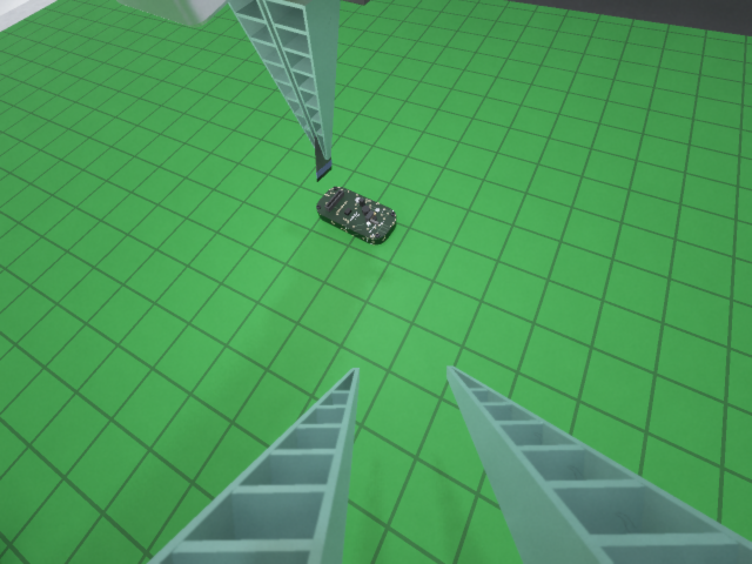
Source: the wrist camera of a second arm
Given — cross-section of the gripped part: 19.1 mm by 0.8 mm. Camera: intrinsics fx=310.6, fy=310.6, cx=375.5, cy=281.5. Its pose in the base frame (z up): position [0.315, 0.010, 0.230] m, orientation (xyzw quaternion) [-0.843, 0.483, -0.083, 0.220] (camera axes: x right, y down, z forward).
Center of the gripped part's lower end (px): [324, 175]

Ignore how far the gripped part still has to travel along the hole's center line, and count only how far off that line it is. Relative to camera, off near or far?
Near

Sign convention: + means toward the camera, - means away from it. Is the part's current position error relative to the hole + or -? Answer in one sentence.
The error is +.

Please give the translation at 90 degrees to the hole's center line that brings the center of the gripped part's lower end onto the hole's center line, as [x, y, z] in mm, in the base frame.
[3.5, 0.0, 0.0]
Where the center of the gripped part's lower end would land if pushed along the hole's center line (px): [332, 201]

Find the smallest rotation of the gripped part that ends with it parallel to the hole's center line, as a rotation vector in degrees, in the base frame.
[-8, -7, 0]

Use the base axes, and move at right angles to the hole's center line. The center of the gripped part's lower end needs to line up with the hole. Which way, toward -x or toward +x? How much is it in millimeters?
3.5 mm +x
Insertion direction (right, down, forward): [0.07, 0.45, 0.89]
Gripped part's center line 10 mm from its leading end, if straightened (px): [321, 165]

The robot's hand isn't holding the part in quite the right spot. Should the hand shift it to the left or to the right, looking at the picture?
It should shift it to the right.

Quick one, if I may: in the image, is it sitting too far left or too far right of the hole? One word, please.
left

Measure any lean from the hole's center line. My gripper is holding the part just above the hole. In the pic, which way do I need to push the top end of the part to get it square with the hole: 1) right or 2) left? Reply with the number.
2

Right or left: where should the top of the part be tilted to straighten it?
left
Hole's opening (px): [334, 198]
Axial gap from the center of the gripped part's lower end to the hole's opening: 31.0 mm

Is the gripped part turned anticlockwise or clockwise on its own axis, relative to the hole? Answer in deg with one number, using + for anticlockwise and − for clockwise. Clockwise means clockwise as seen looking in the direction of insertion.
0

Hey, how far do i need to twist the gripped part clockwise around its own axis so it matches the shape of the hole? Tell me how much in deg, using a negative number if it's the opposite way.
0
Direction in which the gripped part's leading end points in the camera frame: [-0.11, 0.47, 0.87]

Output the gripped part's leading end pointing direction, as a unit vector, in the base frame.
[-0.12, 0.15, -0.98]
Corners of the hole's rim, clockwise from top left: [339, 190], [341, 191], [328, 206], [326, 205]
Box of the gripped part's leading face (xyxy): [316, 168, 331, 182]
